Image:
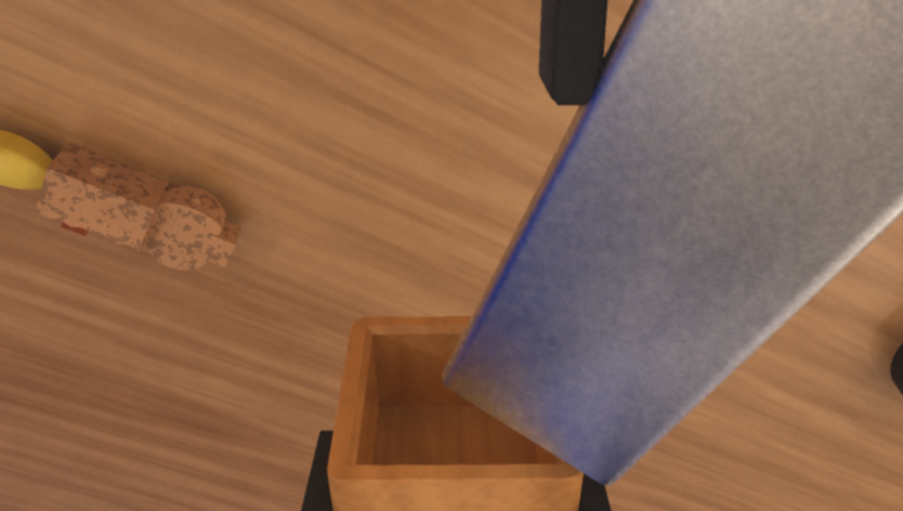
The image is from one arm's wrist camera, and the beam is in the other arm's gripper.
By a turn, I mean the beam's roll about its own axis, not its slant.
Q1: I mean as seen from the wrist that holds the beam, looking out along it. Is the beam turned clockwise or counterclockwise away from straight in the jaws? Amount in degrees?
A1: clockwise, 28 deg

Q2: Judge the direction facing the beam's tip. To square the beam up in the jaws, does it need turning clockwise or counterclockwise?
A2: clockwise

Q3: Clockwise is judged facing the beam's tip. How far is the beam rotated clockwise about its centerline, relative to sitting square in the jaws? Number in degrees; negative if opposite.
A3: -28

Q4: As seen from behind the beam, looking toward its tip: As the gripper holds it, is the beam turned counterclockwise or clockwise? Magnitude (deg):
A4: clockwise, 28 deg
